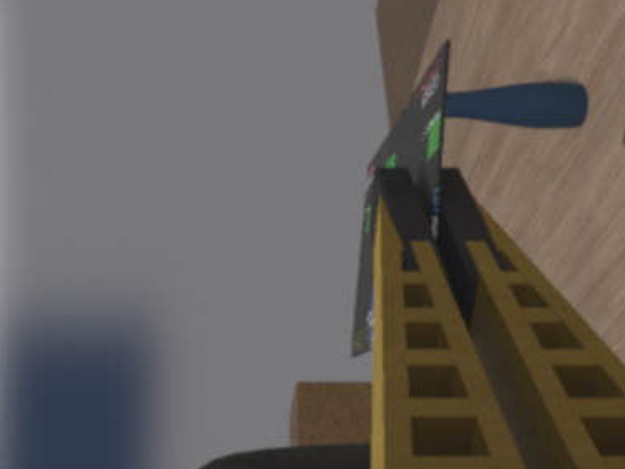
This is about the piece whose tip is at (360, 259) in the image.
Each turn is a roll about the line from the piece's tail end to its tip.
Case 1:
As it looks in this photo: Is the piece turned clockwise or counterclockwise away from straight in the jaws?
clockwise
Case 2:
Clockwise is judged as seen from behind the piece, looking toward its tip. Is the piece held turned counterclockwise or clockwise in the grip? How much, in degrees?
clockwise, 7.2°
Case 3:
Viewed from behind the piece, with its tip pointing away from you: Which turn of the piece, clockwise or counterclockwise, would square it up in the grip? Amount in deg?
counterclockwise, 7.2°
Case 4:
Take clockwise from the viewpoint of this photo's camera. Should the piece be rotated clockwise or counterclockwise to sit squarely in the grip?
counterclockwise
